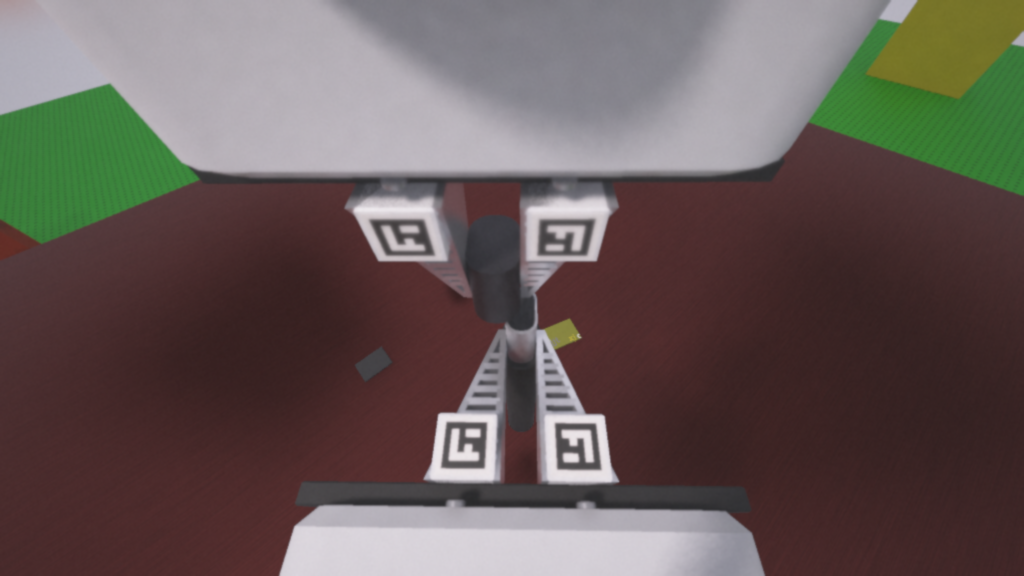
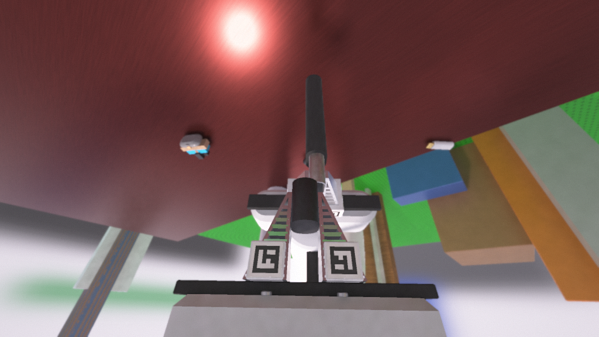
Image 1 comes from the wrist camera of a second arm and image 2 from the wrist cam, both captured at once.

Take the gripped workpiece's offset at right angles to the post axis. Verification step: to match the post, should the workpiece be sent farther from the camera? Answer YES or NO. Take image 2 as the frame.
YES
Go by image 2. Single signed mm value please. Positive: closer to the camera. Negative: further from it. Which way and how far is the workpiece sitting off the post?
5.7
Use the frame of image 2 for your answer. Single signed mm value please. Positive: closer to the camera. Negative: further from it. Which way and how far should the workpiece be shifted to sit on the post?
-5.7
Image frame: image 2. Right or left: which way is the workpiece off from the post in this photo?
It's off to the left.
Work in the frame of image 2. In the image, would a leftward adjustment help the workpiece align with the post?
No
